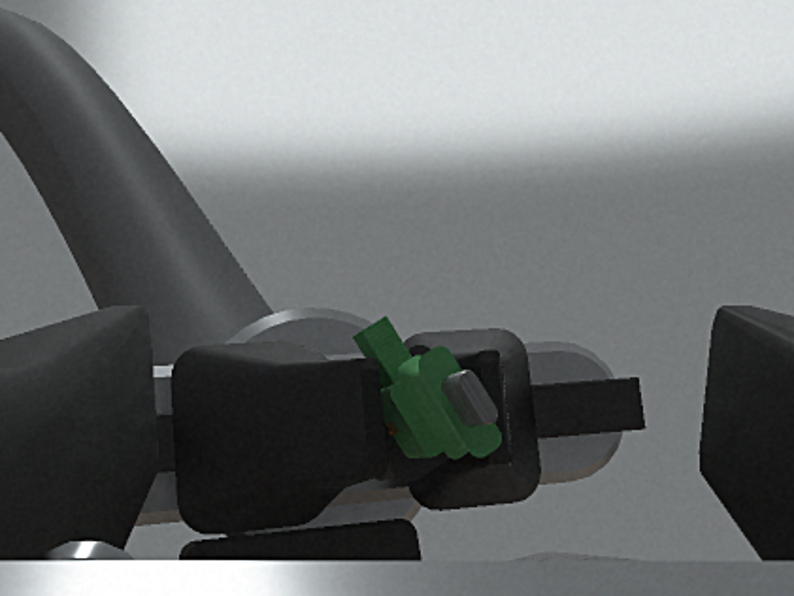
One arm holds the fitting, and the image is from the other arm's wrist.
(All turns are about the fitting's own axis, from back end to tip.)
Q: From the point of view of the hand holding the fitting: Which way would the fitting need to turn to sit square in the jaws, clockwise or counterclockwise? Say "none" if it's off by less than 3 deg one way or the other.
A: Counterclockwise
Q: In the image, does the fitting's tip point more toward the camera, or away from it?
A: Toward
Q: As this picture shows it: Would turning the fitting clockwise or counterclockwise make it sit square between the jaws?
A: Clockwise
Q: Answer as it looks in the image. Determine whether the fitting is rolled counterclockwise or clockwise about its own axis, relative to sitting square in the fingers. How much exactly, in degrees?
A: Counterclockwise, 27 deg
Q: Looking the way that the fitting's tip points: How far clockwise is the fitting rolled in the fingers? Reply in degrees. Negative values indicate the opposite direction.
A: 27
